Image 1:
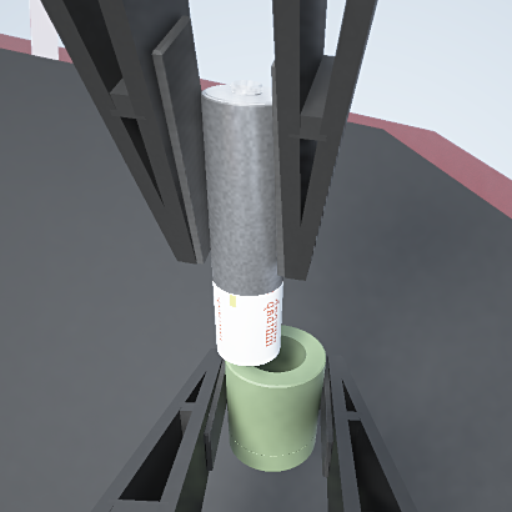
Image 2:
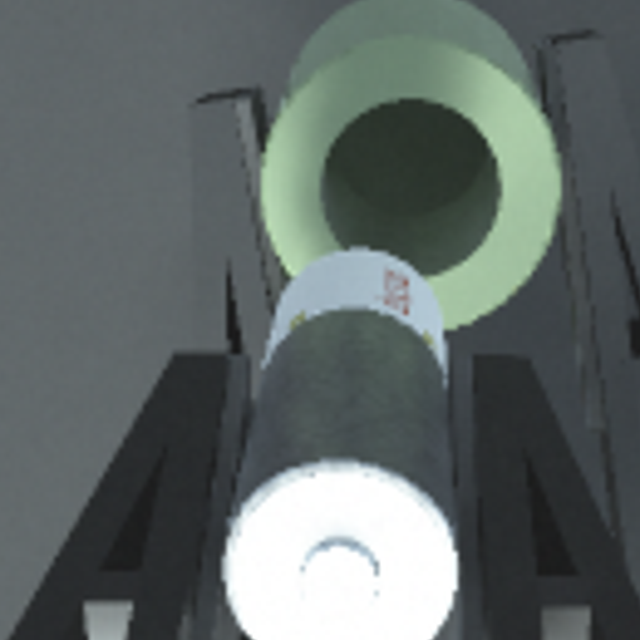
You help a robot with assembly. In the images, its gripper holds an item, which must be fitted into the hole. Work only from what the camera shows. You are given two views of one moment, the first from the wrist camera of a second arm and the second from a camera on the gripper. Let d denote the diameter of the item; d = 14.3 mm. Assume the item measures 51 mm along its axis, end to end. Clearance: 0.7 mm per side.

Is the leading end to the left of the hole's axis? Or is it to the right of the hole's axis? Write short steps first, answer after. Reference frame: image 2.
Leading end at (358, 331), hole at (410, 190)
Gap along the axis ≈ 8.2 mm
Pushed straight in, it lands at (360, 304)
Its miss has a component of 49.7 px left
Scale that way ≈ 11.46 px/mm
Offset = 49.7 / 11.46 = 4.3 mm
Answer: left

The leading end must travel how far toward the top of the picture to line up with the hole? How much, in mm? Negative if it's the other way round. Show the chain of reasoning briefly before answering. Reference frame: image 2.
Leading end at (358, 331), hole at (410, 190)
Gap along the axis ≈ 8.2 mm
Pushed straight in, it lands at (360, 304)
Its miss has a component of 113.7 px toward the bottom of the picture
Scale that way ≈ 11.27 px/mm
Offset = 113.7 / 11.27 = 10.1 mm
Answer: 10.1
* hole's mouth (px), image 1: (275, 352)
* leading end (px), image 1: (248, 347)
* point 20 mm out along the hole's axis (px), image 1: (278, 282)
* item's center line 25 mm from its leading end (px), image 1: (248, 244)
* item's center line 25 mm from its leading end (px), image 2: (350, 432)
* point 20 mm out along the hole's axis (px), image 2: (411, 248)
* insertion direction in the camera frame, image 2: [0.02, -0.41, 0.91]
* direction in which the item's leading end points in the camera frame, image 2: [0.02, -0.41, 0.91]
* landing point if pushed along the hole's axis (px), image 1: (249, 374)
